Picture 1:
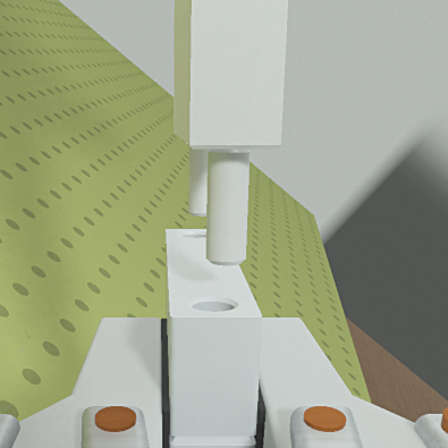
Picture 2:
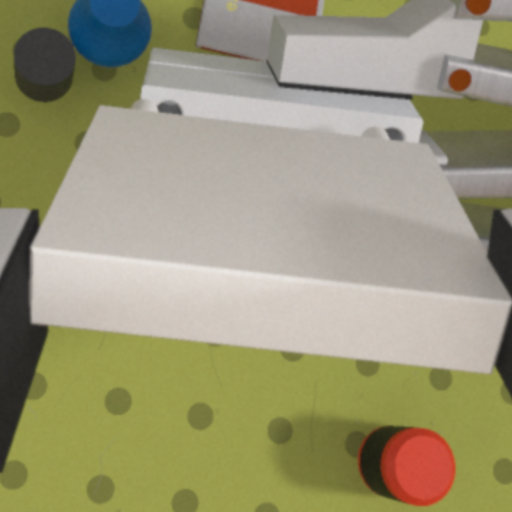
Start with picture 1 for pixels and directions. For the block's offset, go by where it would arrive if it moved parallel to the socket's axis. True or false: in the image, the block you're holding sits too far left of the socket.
False

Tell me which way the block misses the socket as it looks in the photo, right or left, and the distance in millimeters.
Right, 1 millimeter

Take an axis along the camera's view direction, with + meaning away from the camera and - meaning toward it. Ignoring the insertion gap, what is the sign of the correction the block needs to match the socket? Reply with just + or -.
-

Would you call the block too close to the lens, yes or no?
No

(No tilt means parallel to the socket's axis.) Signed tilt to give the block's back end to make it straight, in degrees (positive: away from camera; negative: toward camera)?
-2°
